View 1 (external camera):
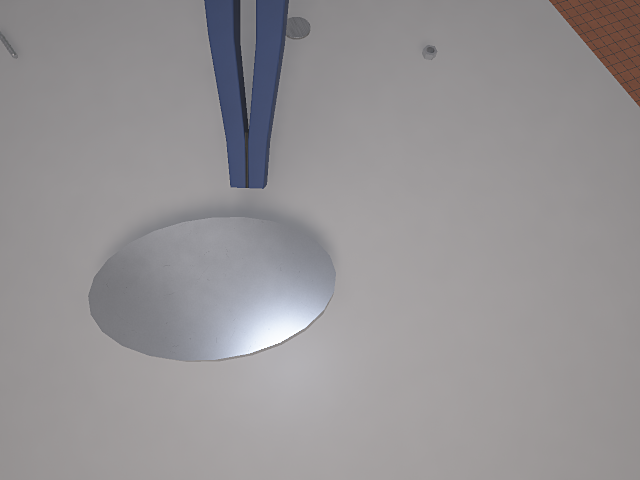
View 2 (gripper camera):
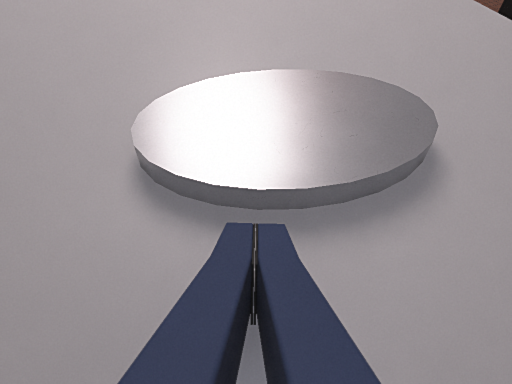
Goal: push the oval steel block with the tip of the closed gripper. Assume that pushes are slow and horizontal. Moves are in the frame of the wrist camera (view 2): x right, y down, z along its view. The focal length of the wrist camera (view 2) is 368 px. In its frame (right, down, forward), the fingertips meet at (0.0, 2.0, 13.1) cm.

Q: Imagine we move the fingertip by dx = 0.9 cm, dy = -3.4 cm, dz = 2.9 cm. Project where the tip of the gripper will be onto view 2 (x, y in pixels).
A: (275, 159)

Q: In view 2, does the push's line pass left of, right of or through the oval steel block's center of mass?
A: Through it

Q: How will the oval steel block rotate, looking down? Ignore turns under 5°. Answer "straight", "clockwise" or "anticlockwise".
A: straight

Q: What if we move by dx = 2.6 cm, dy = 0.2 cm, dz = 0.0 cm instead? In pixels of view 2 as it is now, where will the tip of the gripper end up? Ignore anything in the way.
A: (327, 254)
